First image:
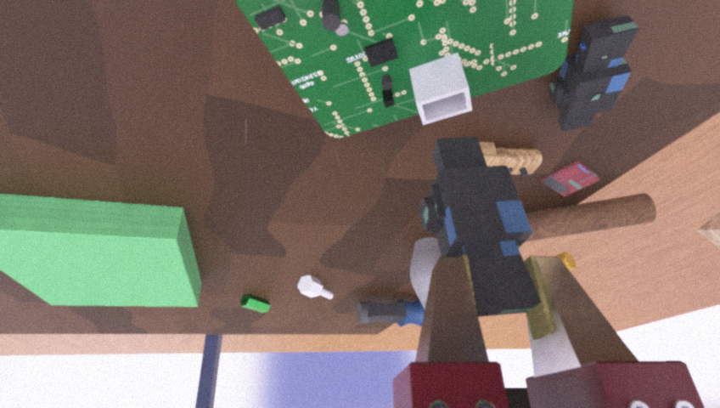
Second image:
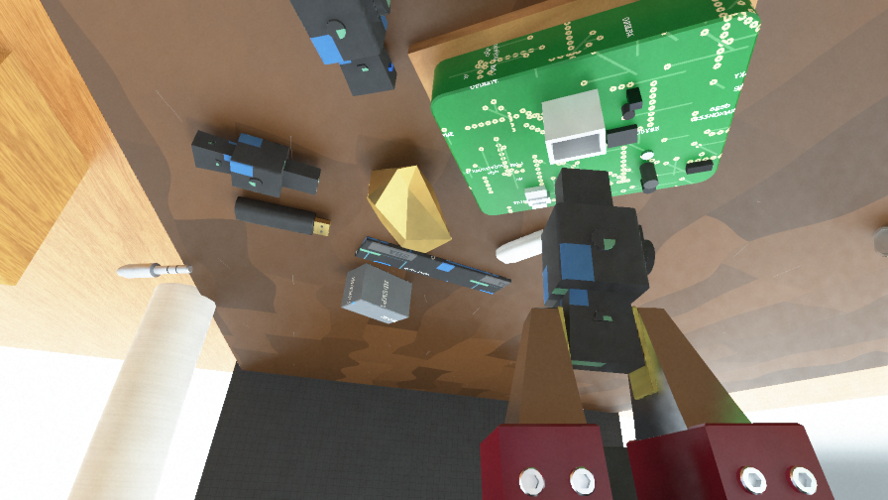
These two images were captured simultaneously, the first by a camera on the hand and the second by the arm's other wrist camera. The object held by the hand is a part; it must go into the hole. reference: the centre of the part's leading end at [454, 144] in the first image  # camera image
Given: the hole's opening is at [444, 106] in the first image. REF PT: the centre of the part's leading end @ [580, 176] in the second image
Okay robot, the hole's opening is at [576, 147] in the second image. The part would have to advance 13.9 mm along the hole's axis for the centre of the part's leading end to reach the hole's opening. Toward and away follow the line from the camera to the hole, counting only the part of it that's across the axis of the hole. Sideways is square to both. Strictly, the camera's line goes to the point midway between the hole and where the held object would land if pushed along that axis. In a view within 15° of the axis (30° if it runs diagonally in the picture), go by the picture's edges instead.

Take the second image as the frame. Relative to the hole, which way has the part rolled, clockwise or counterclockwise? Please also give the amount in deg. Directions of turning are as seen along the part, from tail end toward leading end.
21.9° clockwise
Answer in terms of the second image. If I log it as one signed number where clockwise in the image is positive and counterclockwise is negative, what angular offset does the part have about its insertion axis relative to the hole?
21.9°
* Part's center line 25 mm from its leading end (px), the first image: [473, 211]
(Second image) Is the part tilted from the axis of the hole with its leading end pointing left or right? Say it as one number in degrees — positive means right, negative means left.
+1.6
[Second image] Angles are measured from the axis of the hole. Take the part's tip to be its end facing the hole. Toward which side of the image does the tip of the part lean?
Right
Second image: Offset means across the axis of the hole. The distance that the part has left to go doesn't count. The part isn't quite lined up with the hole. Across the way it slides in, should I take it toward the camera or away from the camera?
away
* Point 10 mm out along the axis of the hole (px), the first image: [450, 129]
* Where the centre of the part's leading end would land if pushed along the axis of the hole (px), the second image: [575, 140]
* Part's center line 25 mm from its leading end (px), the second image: [588, 254]
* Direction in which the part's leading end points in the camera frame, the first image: [-0.09, -0.85, 0.52]
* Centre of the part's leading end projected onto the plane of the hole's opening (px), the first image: [445, 113]
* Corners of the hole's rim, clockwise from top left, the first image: [421, 105], [464, 91], [467, 108], [426, 121]
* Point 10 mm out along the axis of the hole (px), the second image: [579, 172]
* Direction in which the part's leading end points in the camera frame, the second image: [0.08, -0.87, 0.48]
